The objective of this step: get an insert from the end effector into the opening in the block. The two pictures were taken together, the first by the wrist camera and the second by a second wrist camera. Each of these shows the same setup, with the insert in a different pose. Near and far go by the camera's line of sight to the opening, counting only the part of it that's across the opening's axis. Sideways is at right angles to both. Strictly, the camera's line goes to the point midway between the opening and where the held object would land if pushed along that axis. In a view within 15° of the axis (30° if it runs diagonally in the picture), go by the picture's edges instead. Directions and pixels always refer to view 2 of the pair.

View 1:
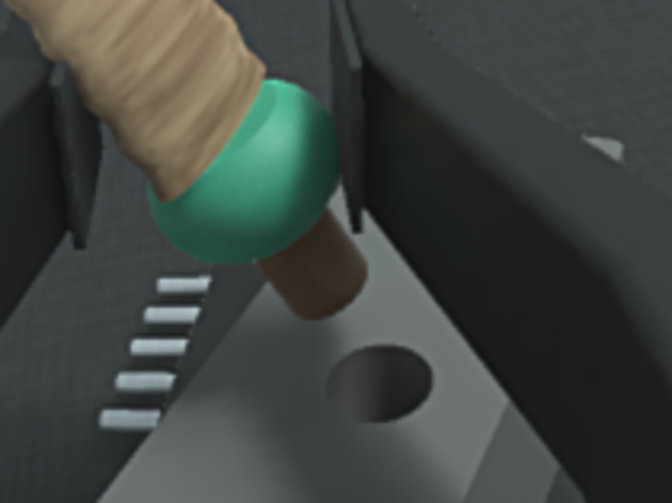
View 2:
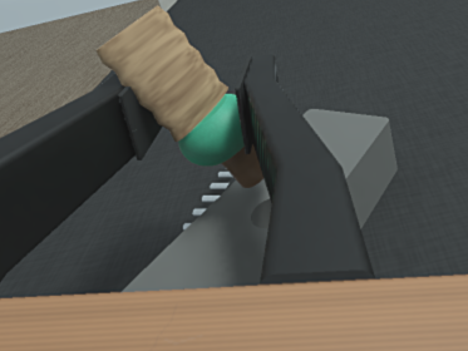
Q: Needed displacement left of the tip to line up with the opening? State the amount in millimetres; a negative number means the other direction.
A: -1
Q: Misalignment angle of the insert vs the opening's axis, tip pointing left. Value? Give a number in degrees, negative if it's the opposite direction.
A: -19
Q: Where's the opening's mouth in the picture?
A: (271, 212)

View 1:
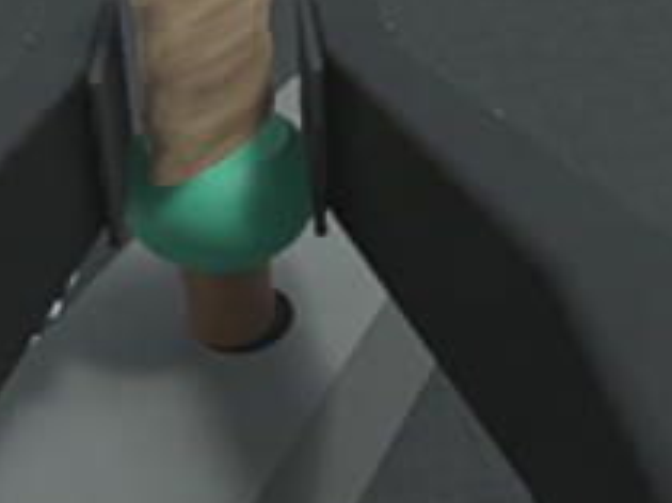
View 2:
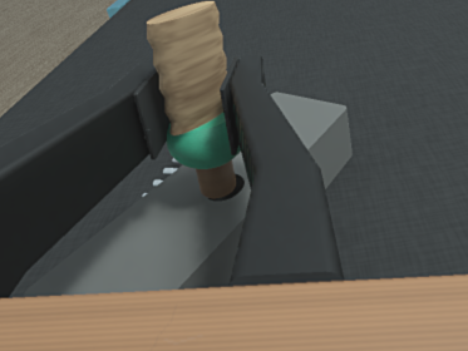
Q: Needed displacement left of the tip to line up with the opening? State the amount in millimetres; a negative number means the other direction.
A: -2
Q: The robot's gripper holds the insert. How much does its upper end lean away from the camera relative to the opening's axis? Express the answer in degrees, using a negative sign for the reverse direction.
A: +1
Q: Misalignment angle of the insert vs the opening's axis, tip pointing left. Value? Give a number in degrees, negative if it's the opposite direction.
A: +4
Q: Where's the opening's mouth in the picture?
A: (224, 186)

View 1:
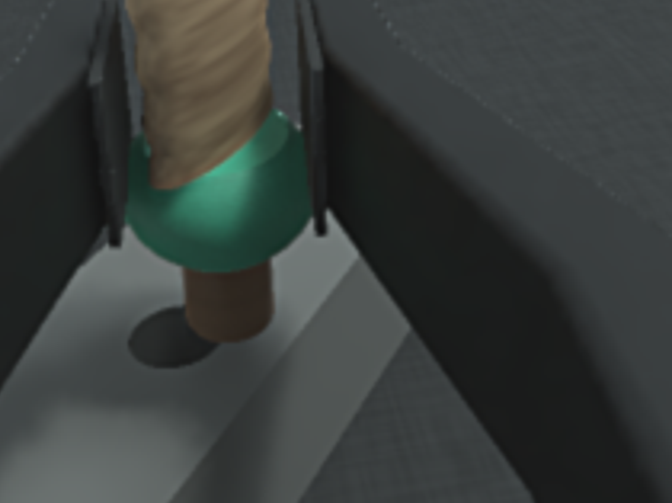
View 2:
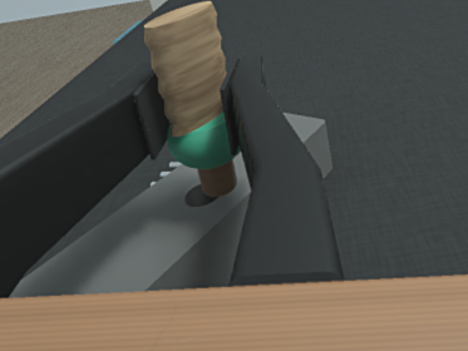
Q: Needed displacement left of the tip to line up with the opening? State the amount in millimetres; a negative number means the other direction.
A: +6
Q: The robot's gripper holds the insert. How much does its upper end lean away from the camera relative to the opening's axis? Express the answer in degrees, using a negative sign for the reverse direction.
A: -5
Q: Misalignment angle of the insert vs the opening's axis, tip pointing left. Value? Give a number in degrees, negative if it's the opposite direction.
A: +2
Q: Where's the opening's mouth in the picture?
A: (203, 193)
